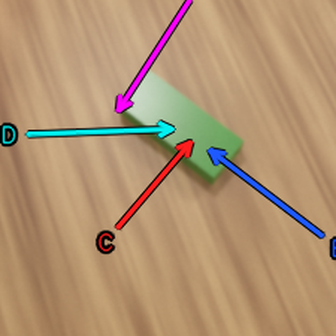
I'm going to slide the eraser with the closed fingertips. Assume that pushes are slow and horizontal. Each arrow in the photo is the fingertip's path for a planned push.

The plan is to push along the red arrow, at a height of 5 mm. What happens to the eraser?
It slides, and turns counterclockwise by about 25° (seen from above).
